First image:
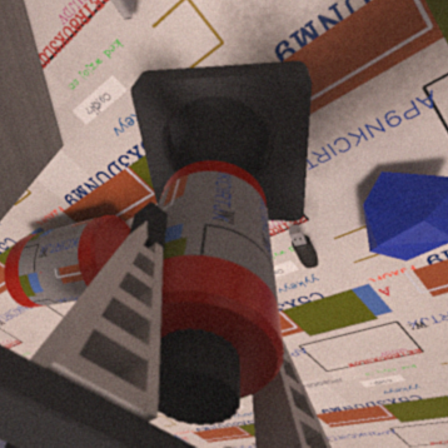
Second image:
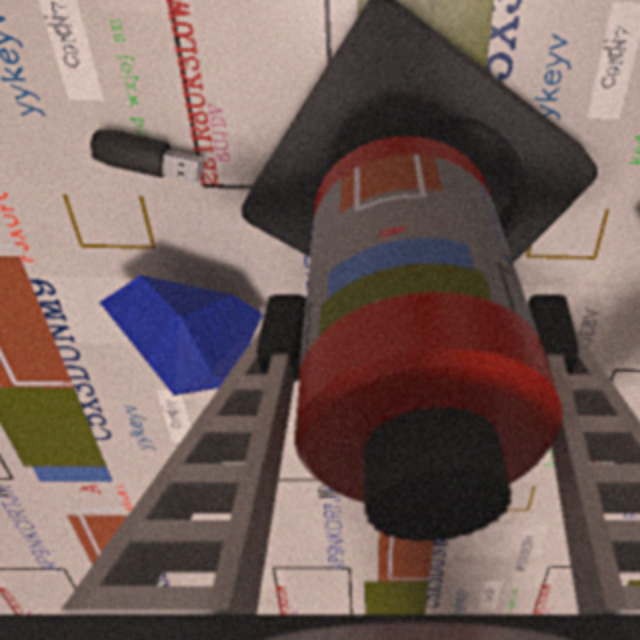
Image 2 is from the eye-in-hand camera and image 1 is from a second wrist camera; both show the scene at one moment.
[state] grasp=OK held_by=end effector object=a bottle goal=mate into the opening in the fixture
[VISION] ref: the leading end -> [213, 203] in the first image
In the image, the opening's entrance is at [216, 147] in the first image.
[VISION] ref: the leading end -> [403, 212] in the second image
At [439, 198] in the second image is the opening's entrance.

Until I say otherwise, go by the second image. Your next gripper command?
Tilt the bottle's back end 3.2° to the left and 6.4° toward the viewer, pivoting on its leading end. Shift the bottle 12 mm to the right and 11 mm away from the viewer. Then guide it straight in.

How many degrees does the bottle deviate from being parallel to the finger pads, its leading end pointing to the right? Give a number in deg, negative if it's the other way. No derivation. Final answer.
-5.2
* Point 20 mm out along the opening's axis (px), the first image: [212, 169]
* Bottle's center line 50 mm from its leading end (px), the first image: [205, 281]
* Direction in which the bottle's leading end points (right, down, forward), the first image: [0.11, -0.44, 0.89]
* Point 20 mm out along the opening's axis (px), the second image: [443, 226]
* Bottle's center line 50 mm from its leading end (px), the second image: [418, 335]
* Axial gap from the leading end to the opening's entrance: 28 mm
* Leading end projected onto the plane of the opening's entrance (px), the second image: [402, 172]
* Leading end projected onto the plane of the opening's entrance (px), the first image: [218, 170]

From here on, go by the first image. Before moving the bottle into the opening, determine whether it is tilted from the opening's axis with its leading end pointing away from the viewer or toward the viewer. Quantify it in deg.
Away, 7.0°

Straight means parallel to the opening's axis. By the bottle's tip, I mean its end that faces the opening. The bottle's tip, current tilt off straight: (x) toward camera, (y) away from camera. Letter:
y
